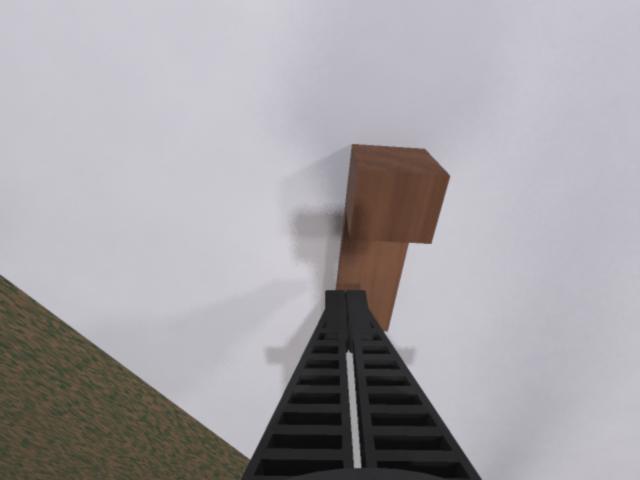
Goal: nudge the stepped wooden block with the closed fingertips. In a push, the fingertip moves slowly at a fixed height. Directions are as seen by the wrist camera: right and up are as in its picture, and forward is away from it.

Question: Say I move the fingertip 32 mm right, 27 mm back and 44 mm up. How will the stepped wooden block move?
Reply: It slides along with almost no turn.

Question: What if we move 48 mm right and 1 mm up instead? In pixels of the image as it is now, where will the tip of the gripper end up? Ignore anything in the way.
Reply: (435, 293)
